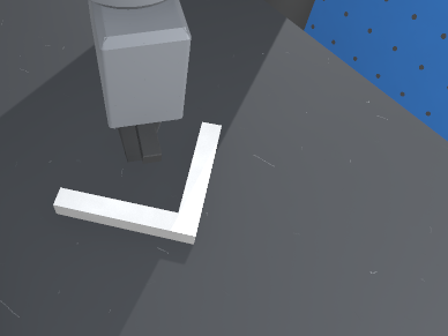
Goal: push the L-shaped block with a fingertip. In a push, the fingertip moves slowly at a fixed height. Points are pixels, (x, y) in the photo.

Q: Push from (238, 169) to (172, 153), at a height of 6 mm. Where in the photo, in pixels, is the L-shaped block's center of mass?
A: (160, 194)

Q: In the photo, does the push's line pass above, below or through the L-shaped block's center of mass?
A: Above it

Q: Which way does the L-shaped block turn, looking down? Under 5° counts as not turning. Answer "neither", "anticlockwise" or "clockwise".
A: anticlockwise
